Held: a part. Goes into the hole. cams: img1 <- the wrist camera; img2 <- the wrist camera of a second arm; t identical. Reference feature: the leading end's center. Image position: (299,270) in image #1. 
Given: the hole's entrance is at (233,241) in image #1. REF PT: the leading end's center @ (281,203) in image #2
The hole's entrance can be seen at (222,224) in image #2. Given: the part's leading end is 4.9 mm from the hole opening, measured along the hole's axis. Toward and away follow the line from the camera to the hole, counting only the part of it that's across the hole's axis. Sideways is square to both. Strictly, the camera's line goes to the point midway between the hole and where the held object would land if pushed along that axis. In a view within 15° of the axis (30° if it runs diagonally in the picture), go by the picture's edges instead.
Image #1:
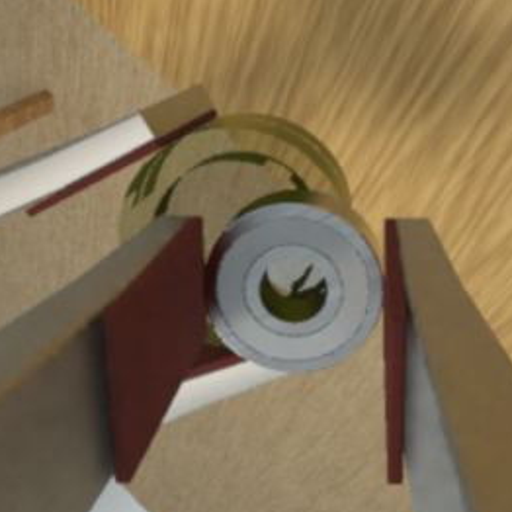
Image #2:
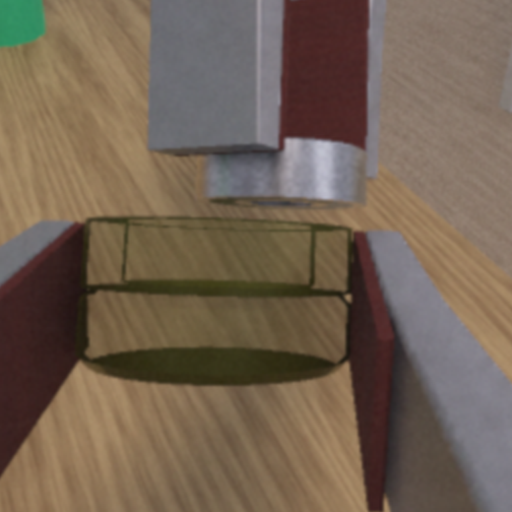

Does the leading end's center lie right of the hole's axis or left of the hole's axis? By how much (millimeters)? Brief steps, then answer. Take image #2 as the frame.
Leading end at (281,203), hole at (222,224)
Gap along the axis ≈ 4.9 mm
Pushed straight in, it lands at (280,229)
Its miss has a component of 58.2 px right
Scale that way ≈ 5.36 px/mm
Offset = 58.2 / 5.36 = 10.9 mm
Answer: 10.9 mm right

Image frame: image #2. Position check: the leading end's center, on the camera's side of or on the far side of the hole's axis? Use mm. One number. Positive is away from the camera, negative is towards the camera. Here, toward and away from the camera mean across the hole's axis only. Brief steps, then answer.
Image #2: leading end at (281,203), hole at (222,224)
Image #1: leading end at (299,270), hole at (233,241)
Let g be the gap along the axis, d the offset away from image #2's camera, and s the offset to the right in image #2
s ≈ 10.9 mm
In image #2 it looks 4.5 mm out along the axis: 1.0 g - 0.04 d = 4.5
In image #1 it looks -1.7 mm out along the axis: 0.38 g - 0.84 d + 0.4 s = -1.7
Solving: g = 4.9 mm, d = 9.4 mm
Answer: 9.4
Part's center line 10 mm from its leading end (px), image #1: (293,290)
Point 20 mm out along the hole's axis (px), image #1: (210,279)
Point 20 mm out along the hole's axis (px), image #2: (227,115)
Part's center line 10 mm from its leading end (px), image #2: (283,153)
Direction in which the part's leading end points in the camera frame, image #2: [-0.03, 0.99, -0.15]
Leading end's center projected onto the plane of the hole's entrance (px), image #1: (302,261)
